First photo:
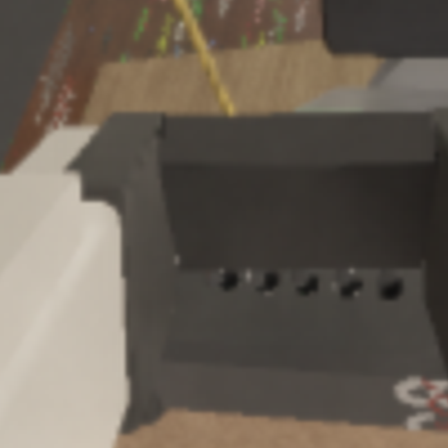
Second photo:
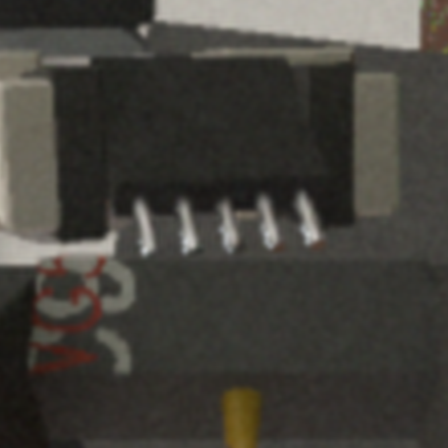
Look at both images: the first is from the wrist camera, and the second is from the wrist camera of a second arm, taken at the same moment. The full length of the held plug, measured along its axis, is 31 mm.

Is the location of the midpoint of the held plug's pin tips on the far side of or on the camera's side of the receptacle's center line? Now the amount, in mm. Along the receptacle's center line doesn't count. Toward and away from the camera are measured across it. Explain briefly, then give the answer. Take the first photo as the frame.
The first photo: leading end at [299, 278], receptacle at [306, 283]
The second photo: leading end at [236, 250], receptacle at [241, 274]
Let g be the gap along the axis, d the offset away from the first photo's camera, and s the offset to the right in the first photo
s ≈ -0.6 mm
In the first photo it looks 0.8 mm out along the axis: 0.55 g + 0.84 d = 0.8
In the second photo it looks 2.8 mm out along the axis: 0.83 g + 0.48 d + 0.27 s = 2.8
Solving: g = 4.9 mm, d = -2.2 mm
Answer: Camera's side, 2.2 mm
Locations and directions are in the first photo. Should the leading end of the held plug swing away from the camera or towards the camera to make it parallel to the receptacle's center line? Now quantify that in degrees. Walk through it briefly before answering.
Leading end at [299, 278]
30 mm back along its center line: [298, 144]
If it were straight, that would be at [237, 120]
The difference has a component of 39.7 px towards the camera
At about 7.92 px/mm, that's 39.7 / 7.92 = 5.0 mm
Its back end leans asin(5.0 / 30) = 10° that way, so its leading end points away from the camera
Answer: Towards, 10 degrees
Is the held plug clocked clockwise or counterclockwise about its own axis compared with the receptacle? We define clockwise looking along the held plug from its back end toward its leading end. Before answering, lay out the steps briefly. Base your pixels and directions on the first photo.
Across its leading end, its midline runs from [204, 279] to [395, 277]
Matched to the receptacle, that would run from [206, 264] to [394, 293]
So it's rolled about 10° counterclockwise
Answer: Counterclockwise
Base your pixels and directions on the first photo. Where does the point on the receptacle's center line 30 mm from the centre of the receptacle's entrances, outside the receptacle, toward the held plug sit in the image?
[247, 132]
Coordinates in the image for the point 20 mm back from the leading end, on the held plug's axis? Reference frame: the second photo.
[202, 131]
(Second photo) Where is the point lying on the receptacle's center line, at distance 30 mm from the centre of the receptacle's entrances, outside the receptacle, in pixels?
[240, 77]
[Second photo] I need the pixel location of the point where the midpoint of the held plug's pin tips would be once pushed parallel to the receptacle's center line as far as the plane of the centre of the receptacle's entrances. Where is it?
[236, 284]
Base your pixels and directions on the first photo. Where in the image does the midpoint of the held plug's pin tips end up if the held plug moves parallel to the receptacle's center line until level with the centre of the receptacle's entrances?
[308, 299]
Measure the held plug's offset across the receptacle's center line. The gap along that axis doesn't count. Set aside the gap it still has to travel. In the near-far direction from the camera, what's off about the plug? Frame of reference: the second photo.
It's too far from the camera.
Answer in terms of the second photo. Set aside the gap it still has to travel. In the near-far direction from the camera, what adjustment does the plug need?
Move it nearer the camera.
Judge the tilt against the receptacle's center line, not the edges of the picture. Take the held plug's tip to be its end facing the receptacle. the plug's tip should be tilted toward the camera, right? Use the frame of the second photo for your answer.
no
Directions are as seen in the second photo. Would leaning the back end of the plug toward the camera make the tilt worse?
No
